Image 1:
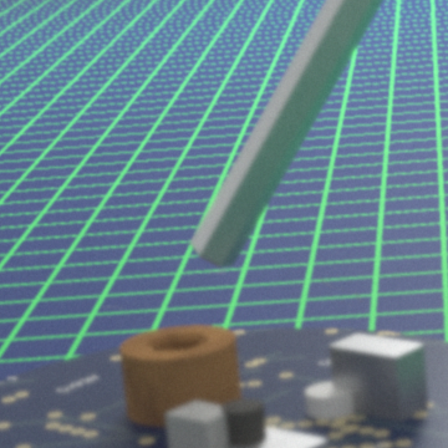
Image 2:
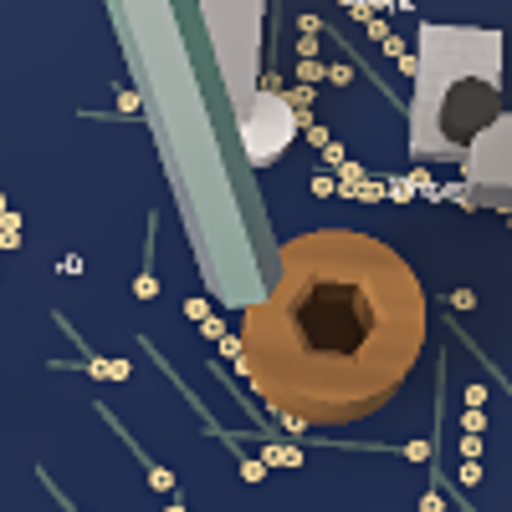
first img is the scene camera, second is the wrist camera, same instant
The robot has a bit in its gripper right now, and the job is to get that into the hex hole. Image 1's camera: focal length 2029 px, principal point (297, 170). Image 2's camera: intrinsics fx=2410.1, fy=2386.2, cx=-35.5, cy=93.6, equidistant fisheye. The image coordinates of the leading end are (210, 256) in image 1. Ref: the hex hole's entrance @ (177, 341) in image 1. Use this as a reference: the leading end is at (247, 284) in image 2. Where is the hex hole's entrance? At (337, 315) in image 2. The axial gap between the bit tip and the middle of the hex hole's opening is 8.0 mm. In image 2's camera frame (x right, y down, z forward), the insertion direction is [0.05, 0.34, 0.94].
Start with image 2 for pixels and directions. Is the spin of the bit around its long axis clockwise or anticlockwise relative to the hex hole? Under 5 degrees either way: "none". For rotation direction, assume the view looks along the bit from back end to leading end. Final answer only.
anticlockwise
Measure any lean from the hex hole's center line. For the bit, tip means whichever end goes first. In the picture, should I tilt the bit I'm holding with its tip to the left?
Yes
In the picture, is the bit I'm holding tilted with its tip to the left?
No
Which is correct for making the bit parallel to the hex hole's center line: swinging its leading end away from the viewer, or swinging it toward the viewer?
away
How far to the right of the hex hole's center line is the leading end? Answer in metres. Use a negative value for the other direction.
-0.007
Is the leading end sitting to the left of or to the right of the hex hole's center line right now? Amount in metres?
left, 0.007 m
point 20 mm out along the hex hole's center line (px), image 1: (159, 165)
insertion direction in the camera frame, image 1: [0.09, 0.98, 0.20]
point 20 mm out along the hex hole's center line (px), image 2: (367, 236)
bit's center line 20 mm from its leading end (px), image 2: (174, 67)
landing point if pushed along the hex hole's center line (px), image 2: (240, 313)
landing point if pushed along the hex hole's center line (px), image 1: (217, 324)
